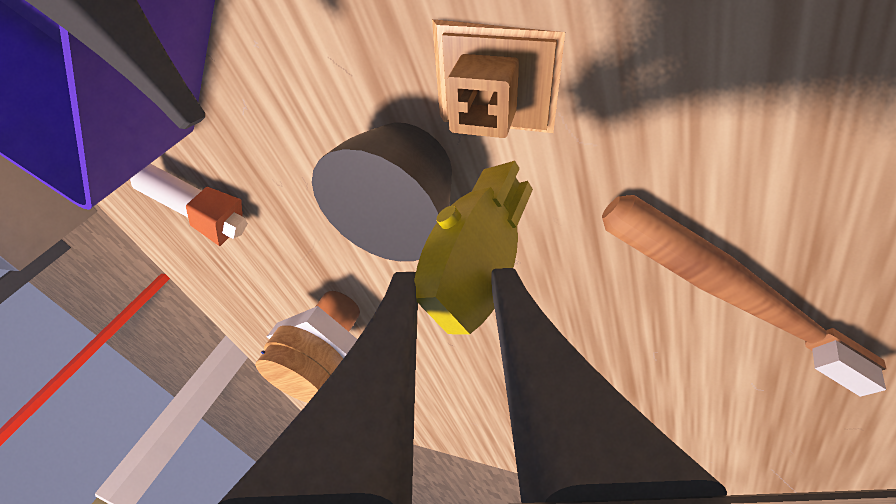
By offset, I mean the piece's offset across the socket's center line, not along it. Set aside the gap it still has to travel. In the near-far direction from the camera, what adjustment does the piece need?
Move it nearer the camera.

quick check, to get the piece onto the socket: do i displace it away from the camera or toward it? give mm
toward the camera, 4.0 mm

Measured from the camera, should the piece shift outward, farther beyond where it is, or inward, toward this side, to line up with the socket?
Inward

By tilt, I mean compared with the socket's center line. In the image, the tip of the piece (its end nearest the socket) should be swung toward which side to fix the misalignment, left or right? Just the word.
left

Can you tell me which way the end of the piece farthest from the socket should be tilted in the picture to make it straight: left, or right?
Right

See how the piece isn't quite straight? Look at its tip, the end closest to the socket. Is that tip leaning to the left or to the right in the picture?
Right

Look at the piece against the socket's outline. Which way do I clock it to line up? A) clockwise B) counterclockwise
A

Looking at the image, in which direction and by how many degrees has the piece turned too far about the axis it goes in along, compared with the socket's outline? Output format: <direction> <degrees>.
counterclockwise 31

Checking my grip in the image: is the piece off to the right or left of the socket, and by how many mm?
Right, 16.3 mm

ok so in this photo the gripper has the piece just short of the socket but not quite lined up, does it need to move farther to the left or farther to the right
farther to the left

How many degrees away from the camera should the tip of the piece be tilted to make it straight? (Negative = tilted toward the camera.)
7°

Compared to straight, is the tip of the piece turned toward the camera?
Yes

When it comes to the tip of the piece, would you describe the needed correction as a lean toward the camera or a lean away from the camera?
Away

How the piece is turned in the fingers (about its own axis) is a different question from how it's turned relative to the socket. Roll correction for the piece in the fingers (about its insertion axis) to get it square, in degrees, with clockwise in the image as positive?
36°
